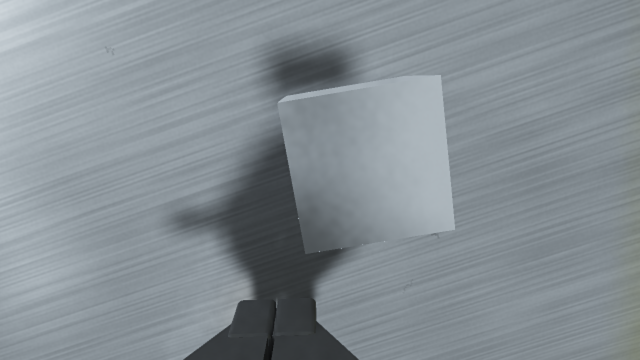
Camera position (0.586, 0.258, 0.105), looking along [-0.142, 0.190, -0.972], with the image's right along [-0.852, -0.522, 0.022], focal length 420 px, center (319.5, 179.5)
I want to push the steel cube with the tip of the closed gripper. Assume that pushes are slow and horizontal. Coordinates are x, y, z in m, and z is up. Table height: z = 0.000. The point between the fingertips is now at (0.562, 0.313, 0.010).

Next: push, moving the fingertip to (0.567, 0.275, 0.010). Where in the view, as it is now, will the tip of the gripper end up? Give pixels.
(340, 188)

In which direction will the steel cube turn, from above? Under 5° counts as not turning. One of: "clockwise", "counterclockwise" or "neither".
clockwise
